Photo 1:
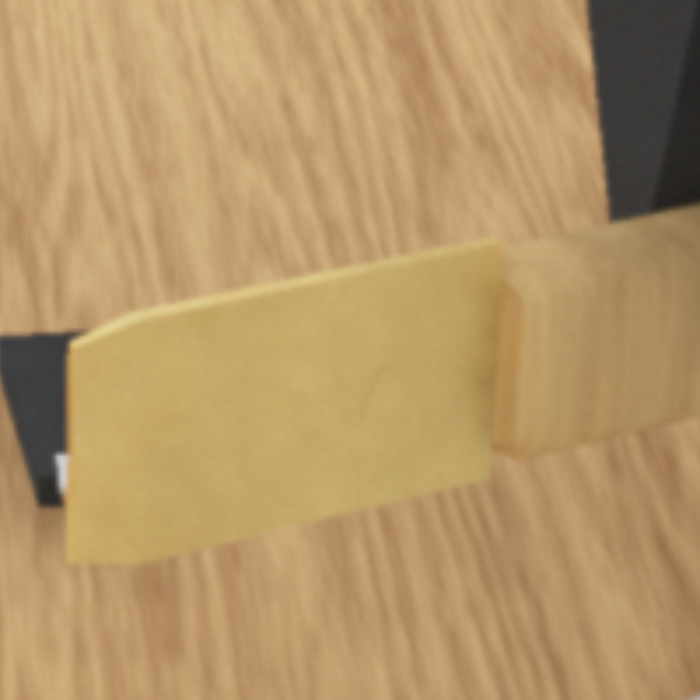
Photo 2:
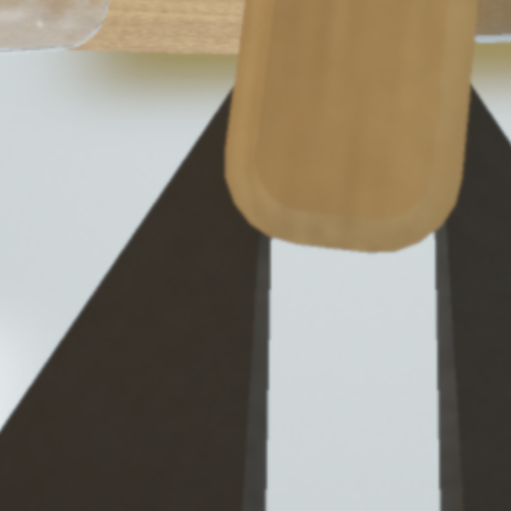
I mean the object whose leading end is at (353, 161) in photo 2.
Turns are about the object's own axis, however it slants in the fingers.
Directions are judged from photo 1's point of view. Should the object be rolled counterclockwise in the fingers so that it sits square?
no

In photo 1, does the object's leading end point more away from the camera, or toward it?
toward

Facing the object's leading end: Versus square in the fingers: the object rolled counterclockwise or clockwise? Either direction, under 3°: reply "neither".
counterclockwise

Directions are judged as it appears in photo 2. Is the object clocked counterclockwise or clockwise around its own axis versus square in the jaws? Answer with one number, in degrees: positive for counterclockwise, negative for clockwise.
-6

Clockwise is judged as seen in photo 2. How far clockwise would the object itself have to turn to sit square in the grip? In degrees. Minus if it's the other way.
-6
